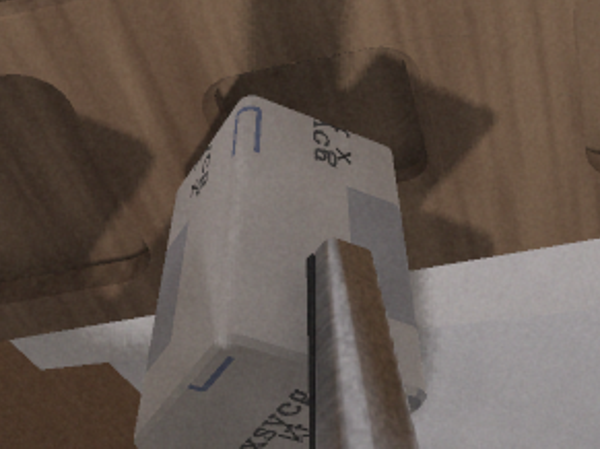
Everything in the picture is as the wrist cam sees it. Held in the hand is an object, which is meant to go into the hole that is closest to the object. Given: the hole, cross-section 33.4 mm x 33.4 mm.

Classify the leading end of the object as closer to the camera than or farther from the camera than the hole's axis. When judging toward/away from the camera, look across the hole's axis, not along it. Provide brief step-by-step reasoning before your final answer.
Leading end at [282, 171], hole at [325, 140]
Gap along the axis ≈ 7.1 mm
Pushed straight in, it lands at [283, 135]
Its miss has a component of 5.8 px closer to the camera
Scale that way ≈ 4.08 px/mm
Offset = 5.8 / 4.08 = 1.4 mm
So: closer

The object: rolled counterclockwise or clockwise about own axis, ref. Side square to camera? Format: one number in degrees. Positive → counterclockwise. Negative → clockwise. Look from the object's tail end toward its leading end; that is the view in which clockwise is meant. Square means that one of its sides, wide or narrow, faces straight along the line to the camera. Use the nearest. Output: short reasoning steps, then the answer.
Across its leading end, its midline runs from [211, 145] to [350, 195]
Square to the camera, that would run from [203, 170] to [361, 171]
So it's rolled about 27° clockwise
So: -27

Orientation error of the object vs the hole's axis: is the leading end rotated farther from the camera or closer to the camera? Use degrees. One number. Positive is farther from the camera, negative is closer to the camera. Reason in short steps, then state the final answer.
If it were straight, the object would be seen about 52° from end-on
It's seen about 52° from end-on
Its tail end leans 52 - 52 = 0°
So: 0

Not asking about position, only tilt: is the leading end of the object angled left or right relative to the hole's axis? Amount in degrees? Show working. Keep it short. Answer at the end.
Leading end at [282, 171]
30 mm back along its center line: [278, 380]
If it were straight, that would be at [279, 379]
The difference has a component of 1.7 px left
At about 7.97 px/mm, that's 1.7 / 7.97 = 0.2 mm
Its tail end leans asin(0.2 / 30) = 0° that way
So: 0 degrees
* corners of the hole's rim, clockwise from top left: [205, 89], [402, 50], [434, 185], [258, 217]
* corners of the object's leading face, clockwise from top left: [247, 92], [391, 148], [313, 239], [178, 193]
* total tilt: 1 degree
